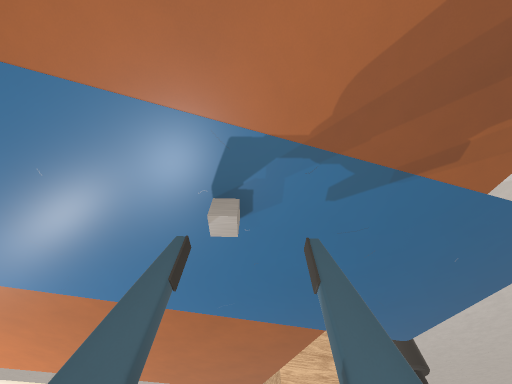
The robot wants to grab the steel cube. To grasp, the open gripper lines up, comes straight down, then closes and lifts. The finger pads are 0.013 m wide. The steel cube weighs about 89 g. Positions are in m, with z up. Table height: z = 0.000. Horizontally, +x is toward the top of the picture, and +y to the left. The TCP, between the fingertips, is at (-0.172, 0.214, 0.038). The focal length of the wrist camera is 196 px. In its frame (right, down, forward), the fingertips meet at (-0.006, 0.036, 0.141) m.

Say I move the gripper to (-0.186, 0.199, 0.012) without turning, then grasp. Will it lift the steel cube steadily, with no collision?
No
